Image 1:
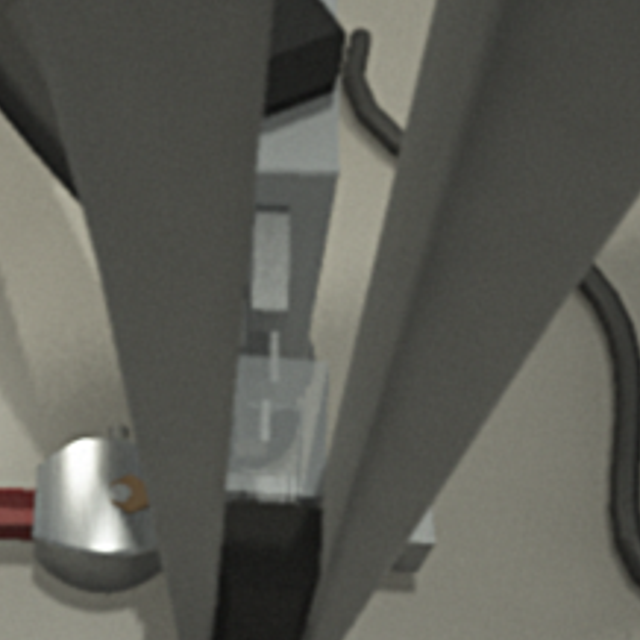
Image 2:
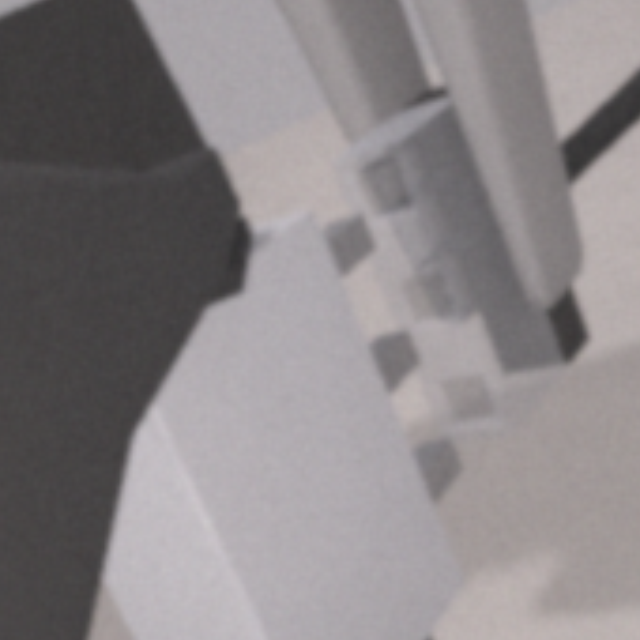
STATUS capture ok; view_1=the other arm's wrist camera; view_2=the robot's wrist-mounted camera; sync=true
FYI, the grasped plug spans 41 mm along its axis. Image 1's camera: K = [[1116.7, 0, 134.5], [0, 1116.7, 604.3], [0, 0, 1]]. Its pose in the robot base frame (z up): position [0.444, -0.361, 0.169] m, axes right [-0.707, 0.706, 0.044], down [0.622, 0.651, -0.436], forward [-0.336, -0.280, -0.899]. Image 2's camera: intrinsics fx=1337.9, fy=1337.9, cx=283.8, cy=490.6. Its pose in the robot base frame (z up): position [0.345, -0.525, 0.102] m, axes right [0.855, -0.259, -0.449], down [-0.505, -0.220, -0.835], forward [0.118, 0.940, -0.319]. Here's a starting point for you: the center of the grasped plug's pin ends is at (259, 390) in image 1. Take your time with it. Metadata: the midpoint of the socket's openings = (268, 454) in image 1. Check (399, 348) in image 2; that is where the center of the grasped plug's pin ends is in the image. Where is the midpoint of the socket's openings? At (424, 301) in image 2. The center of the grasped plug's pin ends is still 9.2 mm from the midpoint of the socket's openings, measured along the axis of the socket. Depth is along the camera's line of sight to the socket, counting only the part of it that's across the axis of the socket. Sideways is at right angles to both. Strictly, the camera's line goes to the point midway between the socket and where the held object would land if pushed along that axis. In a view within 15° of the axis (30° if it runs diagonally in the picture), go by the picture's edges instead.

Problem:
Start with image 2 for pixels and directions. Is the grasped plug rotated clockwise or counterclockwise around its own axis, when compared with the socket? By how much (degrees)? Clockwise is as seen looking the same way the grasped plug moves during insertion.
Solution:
0 degrees

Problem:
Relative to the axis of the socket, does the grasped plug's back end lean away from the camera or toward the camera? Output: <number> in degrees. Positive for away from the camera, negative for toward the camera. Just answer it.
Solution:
-2

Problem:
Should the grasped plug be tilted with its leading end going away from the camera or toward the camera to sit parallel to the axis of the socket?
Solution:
Toward

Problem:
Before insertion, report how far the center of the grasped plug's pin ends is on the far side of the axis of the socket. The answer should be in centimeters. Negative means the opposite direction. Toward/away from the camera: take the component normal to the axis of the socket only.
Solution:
-0.07

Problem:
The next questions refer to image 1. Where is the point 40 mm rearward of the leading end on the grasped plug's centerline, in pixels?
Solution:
(265, 130)

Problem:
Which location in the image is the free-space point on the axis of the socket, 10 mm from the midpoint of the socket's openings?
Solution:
(272, 379)

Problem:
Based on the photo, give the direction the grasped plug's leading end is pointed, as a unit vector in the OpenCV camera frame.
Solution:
[-0.07, 0.91, -0.42]

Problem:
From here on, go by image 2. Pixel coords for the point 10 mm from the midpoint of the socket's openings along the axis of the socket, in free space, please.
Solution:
(380, 345)

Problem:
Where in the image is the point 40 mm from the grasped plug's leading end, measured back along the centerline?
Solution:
(178, 574)

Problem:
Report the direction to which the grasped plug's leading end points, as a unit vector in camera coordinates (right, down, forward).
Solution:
[0.48, -0.51, 0.72]

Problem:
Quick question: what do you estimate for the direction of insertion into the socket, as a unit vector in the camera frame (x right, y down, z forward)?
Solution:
[0.50, -0.52, 0.69]

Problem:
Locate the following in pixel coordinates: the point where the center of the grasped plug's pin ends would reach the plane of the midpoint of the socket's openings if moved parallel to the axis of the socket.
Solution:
(439, 308)

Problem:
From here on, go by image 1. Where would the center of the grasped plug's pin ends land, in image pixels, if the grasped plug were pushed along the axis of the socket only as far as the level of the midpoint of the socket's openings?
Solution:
(254, 458)
